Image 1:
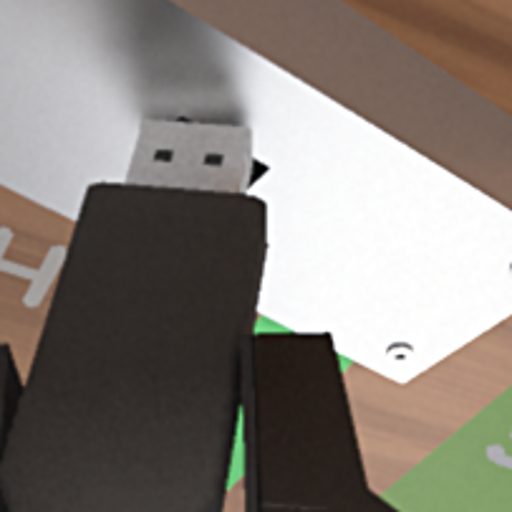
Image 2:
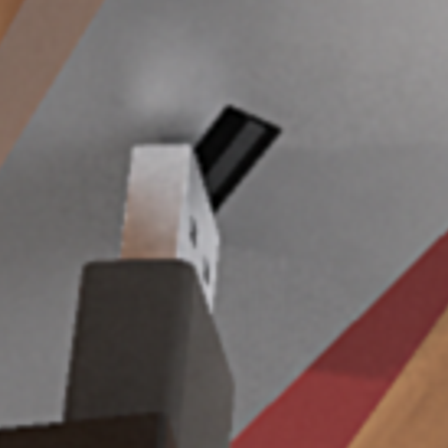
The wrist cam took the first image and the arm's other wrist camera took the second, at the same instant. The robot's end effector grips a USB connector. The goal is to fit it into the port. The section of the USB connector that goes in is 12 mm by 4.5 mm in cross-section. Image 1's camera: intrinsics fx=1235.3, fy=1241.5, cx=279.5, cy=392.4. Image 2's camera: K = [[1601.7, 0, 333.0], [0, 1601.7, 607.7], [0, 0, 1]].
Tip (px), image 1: [198, 138]
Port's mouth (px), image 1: [215, 154]
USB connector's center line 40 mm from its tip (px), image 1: [126, 437]
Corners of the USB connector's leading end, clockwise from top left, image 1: [142, 117], [253, 126], [253, 158], [145, 150]
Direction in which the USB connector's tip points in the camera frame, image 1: [0.12, -0.78, 0.61]
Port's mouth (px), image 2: [216, 166]
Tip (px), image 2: [178, 192]
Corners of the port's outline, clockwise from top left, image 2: [227, 103], [285, 129], [206, 224], [151, 202]
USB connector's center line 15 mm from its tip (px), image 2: [160, 359]
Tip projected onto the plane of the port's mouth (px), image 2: [178, 184]
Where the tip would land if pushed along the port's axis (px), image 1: [199, 132]
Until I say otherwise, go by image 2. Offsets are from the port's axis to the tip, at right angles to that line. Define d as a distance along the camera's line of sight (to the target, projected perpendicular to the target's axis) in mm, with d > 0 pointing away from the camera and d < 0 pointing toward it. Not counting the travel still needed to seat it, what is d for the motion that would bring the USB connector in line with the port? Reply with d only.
-2.3
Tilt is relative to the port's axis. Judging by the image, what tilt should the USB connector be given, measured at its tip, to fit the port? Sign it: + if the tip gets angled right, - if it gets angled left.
-2.6°
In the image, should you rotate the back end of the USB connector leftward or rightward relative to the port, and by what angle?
Rightward, 2.6°
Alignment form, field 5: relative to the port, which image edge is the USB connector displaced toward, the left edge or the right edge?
Left edge
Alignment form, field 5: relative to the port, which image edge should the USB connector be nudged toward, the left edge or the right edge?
Right edge
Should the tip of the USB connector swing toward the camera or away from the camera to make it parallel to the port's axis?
Away
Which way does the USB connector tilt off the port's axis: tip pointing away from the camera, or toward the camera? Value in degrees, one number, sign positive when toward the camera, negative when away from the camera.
6.3
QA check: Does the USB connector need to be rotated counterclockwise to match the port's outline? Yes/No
No
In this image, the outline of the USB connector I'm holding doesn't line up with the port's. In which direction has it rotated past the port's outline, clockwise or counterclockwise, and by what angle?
Counterclockwise, 38.3°.
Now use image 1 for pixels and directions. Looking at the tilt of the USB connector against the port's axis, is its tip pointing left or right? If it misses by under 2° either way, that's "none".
Right
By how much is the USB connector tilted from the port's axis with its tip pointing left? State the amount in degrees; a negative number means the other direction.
-6.0
